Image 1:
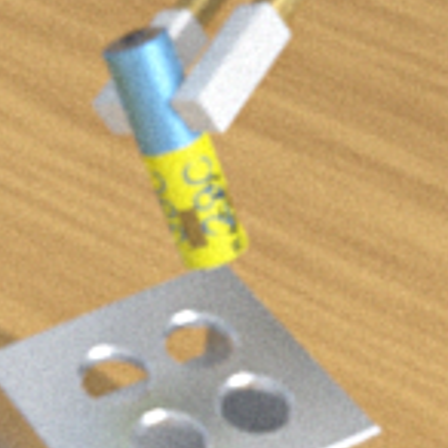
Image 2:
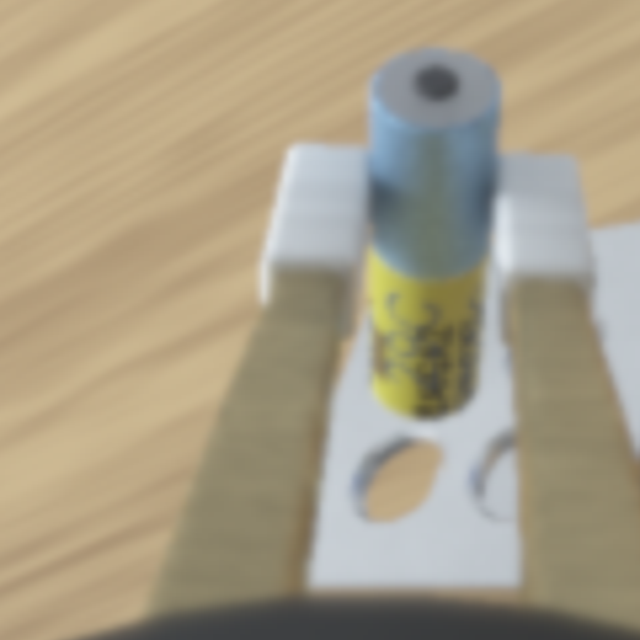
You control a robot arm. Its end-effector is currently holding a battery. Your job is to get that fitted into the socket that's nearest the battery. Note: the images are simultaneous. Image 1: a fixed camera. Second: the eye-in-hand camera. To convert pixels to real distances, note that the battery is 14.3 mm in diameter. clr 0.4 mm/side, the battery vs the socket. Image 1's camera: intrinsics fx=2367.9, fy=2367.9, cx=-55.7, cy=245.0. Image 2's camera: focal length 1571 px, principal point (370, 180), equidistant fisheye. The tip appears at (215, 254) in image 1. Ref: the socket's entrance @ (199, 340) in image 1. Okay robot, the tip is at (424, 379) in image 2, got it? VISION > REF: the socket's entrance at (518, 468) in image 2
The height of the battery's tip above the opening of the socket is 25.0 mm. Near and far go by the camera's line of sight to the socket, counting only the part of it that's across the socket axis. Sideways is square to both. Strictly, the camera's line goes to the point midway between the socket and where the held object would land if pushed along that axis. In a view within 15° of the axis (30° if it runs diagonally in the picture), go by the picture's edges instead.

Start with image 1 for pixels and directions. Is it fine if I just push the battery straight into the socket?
Not yet. Swing the battery's rear end 25 deg to the right and 21 deg nearer to the camera, pivoting on its tip. Move the battery 1.5 mm to the left and 1.1 mm nearer to the camera. Then push it straight in.

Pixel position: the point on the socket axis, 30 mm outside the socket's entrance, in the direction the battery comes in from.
(210, 240)

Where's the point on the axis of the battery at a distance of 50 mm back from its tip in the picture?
(134, 39)

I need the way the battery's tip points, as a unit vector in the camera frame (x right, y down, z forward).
[0.37, 0.88, 0.31]

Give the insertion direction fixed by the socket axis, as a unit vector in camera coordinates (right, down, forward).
[0.00, 0.72, 0.69]

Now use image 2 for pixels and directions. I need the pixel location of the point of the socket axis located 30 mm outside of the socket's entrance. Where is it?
(409, 345)

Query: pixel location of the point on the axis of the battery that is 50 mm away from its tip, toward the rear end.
(436, 87)

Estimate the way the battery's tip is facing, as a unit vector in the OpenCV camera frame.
[0.00, 0.72, 0.69]

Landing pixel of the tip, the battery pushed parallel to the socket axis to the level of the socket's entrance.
(515, 480)

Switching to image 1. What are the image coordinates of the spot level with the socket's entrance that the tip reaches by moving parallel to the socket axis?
(206, 337)
